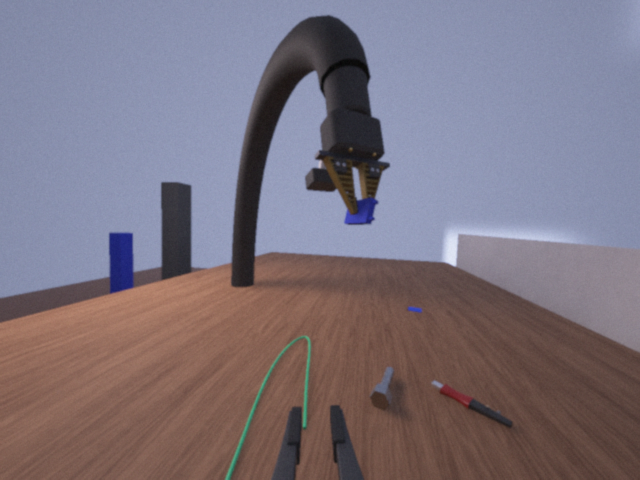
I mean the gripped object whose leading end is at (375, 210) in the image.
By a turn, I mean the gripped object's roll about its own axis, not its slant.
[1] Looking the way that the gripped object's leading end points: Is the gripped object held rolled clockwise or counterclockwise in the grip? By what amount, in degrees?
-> Counterclockwise, 14 deg

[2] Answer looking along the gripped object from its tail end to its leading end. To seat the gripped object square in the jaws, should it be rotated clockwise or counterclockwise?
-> Clockwise

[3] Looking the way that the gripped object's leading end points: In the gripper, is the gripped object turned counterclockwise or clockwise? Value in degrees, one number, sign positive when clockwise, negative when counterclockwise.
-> -14

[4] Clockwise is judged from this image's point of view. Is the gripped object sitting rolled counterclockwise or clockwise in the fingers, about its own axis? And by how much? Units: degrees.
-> Clockwise, 14 deg

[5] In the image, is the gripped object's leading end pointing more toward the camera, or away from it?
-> Toward
